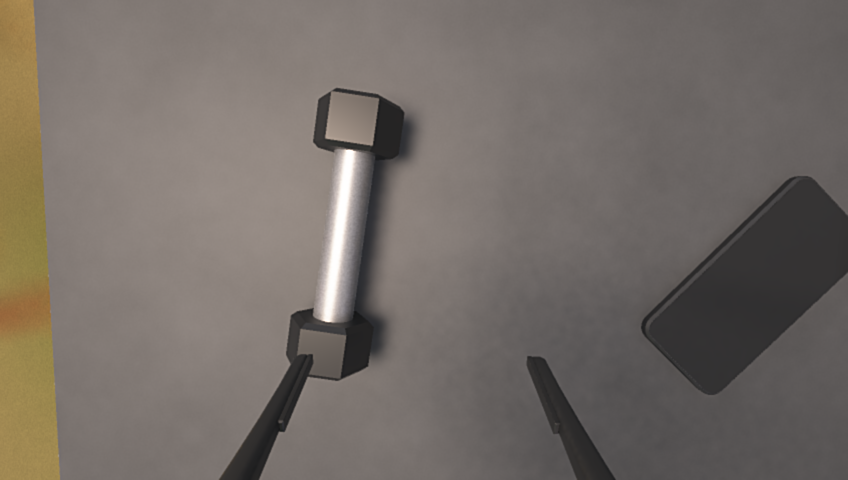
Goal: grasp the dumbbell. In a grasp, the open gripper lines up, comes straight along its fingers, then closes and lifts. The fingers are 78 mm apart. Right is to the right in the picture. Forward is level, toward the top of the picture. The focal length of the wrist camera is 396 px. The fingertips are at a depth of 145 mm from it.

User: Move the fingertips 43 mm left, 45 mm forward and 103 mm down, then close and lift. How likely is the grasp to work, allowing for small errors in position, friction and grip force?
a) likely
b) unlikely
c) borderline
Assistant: a

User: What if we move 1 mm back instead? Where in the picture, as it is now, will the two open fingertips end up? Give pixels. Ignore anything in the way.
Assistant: [313, 360] and [526, 362]

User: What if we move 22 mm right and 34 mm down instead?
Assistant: [382, 330] and [554, 331]

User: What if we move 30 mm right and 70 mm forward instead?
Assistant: [395, 163] and [616, 166]

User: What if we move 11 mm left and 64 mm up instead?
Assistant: [173, 476] and [556, 479]

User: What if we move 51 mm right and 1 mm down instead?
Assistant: [452, 356] and [663, 358]

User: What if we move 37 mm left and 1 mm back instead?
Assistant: [212, 360] and [425, 362]

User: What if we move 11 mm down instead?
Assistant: [320, 348] and [519, 349]

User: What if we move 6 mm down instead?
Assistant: [317, 352] and [522, 353]
